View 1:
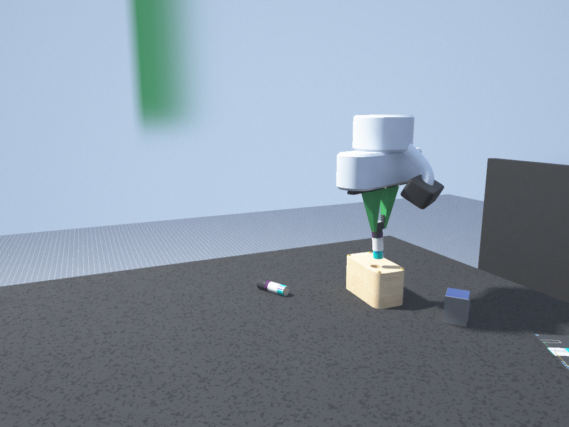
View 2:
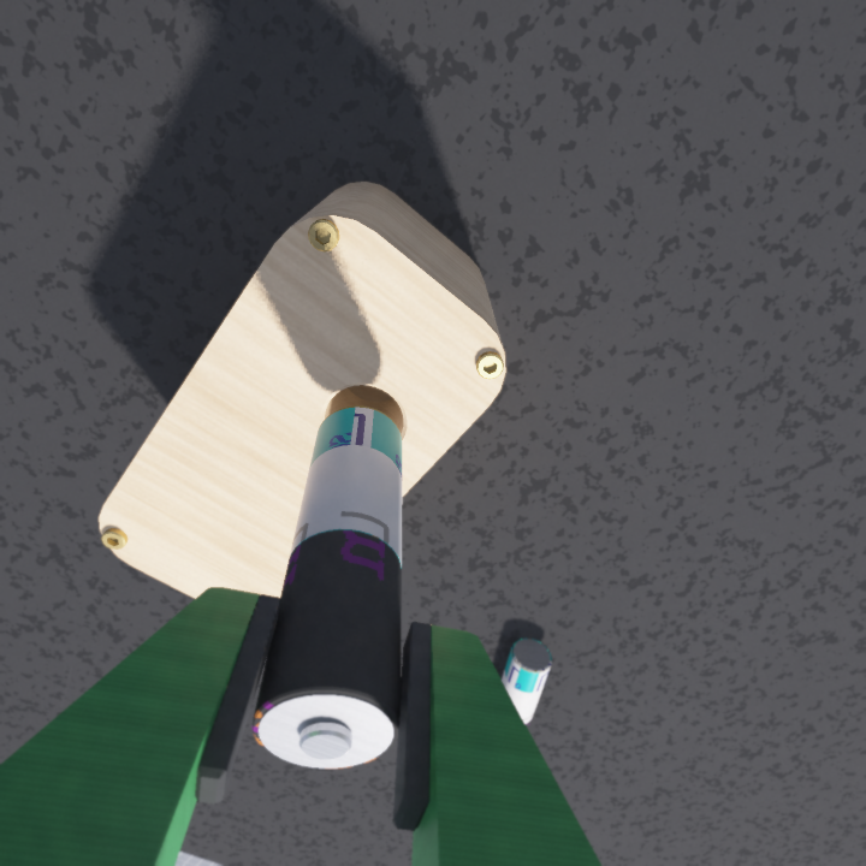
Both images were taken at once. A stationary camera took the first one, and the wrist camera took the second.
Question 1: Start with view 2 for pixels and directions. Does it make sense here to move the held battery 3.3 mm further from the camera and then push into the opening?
No. Tilt the held battery's rear end 4° to the left and 4° nearer to the camera, pivoting on its leading end. Then make that move, and guide it straight in.
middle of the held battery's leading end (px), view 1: x=378, y=257
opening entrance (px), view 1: x=376, y=266
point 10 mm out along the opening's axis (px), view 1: x=376, y=259
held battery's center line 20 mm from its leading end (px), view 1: x=377, y=243
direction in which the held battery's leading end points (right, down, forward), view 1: [0.10, 0.97, 0.20]
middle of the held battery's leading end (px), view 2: x=359, y=441
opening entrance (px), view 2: x=363, y=422
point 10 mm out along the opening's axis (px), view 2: x=357, y=449
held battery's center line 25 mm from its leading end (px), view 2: x=347, y=548
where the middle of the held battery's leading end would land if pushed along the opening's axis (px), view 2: x=367, y=407
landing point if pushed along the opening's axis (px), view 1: x=378, y=266

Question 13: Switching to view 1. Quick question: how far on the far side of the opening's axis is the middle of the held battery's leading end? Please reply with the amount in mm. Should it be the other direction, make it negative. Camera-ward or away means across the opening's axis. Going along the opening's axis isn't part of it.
-1.8
